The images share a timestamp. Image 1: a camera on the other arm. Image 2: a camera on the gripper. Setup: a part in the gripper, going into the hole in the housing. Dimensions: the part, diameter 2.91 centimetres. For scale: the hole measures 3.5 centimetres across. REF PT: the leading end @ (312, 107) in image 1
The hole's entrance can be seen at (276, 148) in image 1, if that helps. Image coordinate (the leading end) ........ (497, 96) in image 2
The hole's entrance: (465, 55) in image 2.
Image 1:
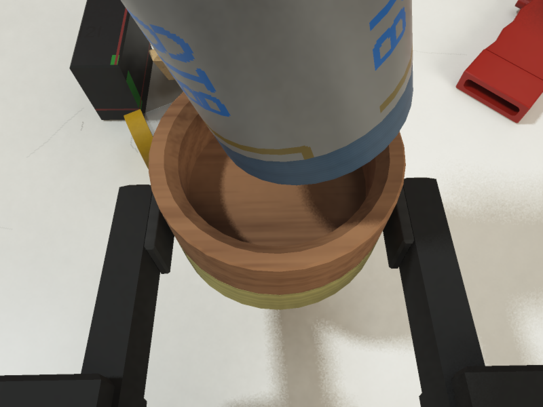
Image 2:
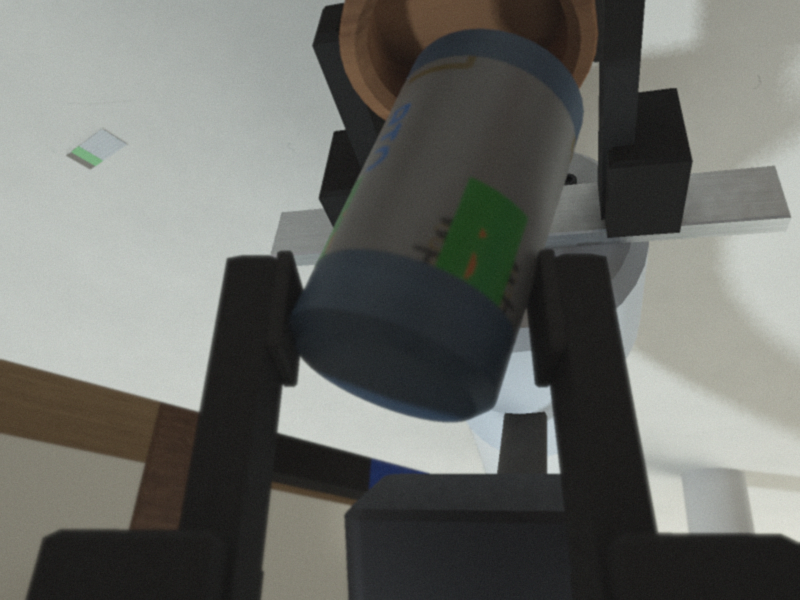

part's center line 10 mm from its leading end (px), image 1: (295, 58)
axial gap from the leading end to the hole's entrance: 11 mm
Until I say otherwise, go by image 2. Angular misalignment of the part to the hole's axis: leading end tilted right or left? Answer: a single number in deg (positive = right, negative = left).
+16
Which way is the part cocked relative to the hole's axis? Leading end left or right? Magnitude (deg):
16° right
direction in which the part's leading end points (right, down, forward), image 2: [0.34, -0.84, 0.42]
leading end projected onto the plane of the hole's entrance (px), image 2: (497, 52)
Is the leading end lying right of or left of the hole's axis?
right
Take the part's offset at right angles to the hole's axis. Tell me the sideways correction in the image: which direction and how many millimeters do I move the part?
Left, 6 mm
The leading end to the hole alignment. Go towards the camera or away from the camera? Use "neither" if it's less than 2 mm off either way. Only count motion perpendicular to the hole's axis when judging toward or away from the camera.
neither
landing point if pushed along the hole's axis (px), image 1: (308, 149)
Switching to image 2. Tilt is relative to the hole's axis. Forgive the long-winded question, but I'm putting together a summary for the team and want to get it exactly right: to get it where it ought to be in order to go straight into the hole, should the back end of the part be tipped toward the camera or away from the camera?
Toward
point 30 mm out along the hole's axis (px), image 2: (459, 189)
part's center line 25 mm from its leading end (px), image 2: (450, 215)
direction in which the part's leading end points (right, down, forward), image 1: [0.29, 0.46, 0.84]
